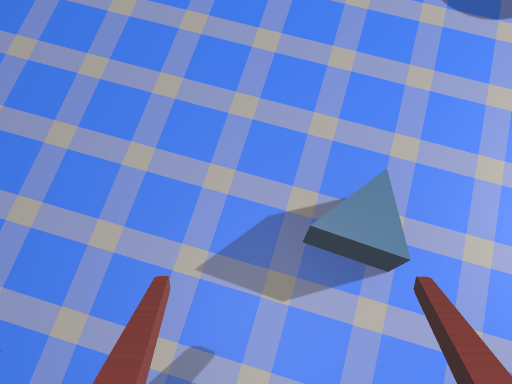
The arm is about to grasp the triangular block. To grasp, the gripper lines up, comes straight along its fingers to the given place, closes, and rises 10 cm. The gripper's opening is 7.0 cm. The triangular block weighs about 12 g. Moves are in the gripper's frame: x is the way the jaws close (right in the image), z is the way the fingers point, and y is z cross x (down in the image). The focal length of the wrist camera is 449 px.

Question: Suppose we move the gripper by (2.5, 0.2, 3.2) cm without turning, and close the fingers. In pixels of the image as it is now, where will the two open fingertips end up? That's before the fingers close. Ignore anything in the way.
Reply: (257, 231) and (457, 231)

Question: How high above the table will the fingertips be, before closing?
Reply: 1.8 cm

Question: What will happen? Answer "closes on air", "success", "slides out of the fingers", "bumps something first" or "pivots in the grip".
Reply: success
